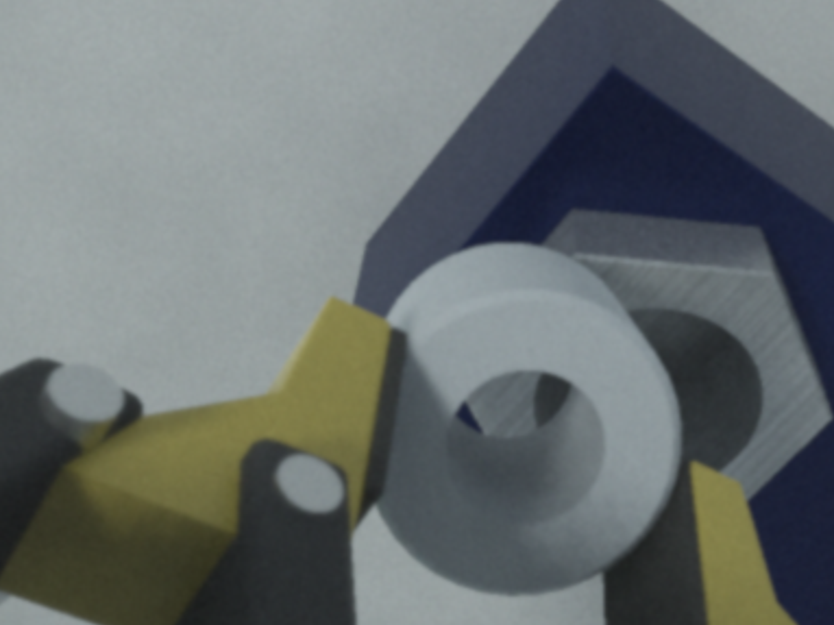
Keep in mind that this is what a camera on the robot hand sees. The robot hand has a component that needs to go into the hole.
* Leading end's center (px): (507, 373)
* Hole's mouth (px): (648, 405)
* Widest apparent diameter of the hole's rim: 230 px
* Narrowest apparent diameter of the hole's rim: 184 px
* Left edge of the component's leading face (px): (373, 385)
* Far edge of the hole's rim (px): (651, 494)
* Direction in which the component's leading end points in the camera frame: [-0.14, -0.13, 0.98]
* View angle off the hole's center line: 37 degrees
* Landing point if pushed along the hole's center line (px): (509, 296)
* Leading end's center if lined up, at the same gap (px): (659, 487)
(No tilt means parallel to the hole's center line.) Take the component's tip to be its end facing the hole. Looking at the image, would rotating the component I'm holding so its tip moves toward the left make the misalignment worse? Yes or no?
Yes
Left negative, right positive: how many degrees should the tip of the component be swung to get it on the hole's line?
6°
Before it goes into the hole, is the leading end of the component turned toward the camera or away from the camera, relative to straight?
away
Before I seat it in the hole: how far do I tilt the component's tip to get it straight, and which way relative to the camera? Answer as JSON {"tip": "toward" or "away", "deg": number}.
{"tip": "toward", "deg": 20}
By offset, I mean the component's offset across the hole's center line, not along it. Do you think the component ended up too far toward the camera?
Yes
